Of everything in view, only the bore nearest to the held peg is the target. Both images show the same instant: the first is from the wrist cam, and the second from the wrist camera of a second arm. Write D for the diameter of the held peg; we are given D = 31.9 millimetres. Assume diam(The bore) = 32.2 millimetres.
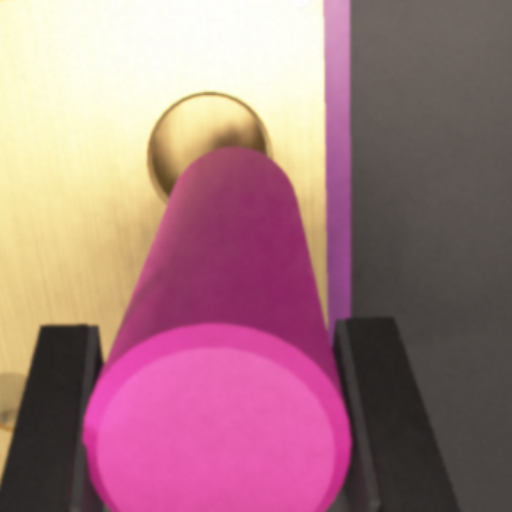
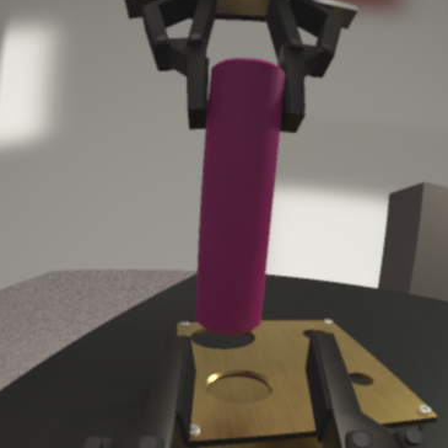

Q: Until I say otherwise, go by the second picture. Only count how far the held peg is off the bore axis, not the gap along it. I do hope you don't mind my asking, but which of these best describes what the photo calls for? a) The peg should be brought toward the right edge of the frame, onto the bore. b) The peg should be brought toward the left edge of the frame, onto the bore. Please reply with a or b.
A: a
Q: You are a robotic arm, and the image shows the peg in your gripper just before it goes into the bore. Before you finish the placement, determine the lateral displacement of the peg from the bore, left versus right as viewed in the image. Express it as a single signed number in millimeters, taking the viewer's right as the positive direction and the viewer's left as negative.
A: -6.5 mm
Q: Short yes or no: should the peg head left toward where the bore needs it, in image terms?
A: No
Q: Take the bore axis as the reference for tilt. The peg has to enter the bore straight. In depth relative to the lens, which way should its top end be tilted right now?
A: Away from the lens
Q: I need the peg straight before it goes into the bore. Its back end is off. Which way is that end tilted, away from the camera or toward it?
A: Toward the camera.
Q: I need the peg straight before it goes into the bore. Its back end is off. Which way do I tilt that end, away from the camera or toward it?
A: Away from the camera.
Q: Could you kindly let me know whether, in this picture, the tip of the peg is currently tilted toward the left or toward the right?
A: The tip is tilted toward the left.
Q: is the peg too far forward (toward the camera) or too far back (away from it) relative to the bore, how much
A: too far back, 5.9 mm
